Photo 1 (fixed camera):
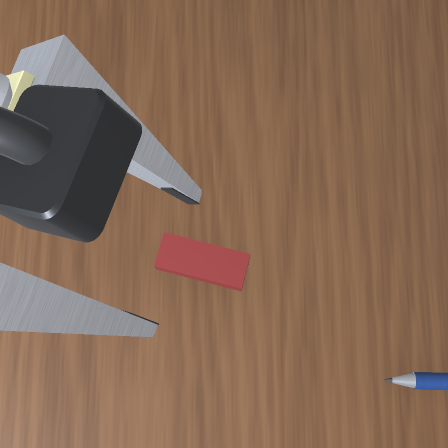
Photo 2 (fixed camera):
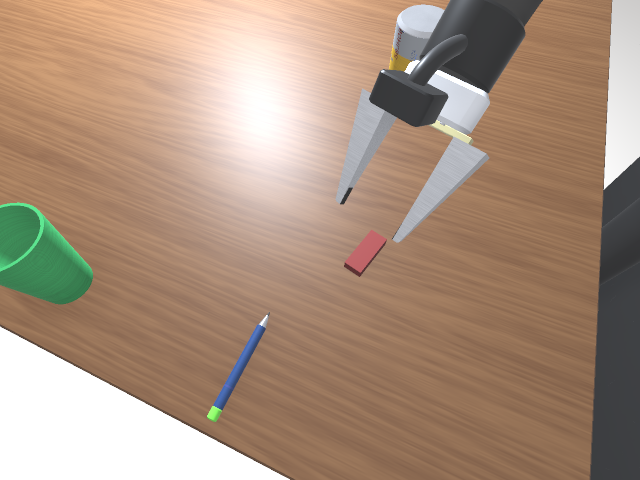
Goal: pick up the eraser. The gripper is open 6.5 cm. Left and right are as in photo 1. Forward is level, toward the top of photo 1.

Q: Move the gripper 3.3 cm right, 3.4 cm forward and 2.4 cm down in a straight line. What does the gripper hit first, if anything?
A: Nothing
